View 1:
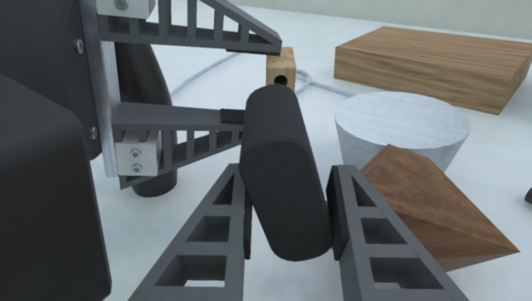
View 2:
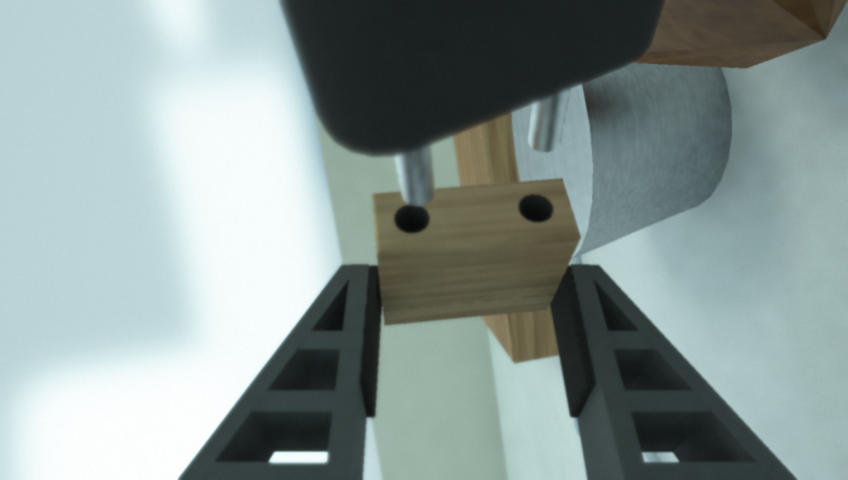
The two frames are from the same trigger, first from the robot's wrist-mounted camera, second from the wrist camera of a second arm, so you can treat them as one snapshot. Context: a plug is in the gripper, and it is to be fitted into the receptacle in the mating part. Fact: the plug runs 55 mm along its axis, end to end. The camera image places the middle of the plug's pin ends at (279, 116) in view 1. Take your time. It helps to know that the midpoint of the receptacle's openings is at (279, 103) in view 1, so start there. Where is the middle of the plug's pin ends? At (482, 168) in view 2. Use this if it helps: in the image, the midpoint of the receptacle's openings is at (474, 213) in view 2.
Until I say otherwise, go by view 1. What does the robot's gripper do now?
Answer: Tilt the plug's back end 5° away from the camera, pivoting on its tip. Twist it 18° clockwise, as seen from its back end. Then guide it straight in.
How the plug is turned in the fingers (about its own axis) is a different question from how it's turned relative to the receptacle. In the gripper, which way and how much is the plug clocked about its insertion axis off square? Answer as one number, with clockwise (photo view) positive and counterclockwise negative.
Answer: -18°
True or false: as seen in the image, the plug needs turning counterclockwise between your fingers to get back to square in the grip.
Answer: False
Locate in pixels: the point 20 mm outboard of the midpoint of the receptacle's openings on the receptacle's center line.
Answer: (281, 129)
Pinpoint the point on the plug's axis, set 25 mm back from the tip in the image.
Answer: (283, 148)
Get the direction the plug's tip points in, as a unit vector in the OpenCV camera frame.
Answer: [-0.01, -0.49, 0.87]
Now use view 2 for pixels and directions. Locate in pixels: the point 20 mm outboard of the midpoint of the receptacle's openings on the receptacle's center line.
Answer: (489, 116)
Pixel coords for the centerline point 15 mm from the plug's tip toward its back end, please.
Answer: (484, 80)
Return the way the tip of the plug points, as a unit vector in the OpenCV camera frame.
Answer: [0.08, 0.53, 0.84]
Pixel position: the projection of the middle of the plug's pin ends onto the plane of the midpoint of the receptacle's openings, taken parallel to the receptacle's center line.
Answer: (475, 214)
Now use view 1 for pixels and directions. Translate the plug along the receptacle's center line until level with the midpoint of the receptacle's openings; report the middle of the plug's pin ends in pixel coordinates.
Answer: (279, 104)
